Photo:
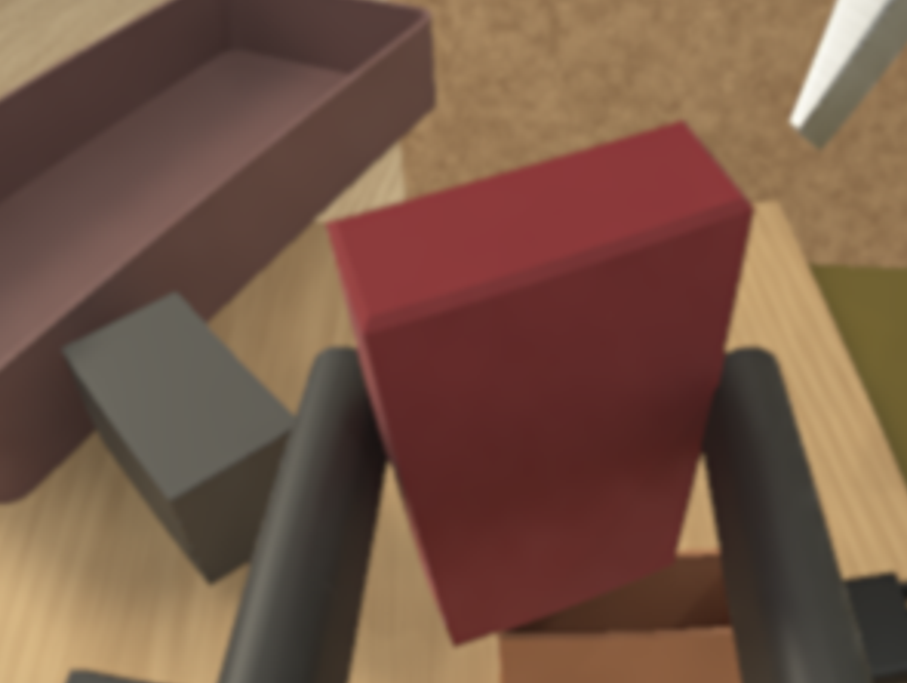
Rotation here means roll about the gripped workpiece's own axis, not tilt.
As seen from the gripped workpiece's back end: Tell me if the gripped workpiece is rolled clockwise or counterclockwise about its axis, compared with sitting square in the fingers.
Counterclockwise
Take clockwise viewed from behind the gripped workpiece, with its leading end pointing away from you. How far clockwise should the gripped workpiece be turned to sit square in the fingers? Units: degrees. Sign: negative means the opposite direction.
23
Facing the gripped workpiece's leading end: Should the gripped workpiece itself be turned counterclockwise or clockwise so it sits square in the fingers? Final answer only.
Counterclockwise
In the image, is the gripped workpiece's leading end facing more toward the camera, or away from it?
Away
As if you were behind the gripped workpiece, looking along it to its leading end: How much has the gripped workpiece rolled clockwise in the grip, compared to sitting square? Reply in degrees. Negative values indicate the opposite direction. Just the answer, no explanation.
-23
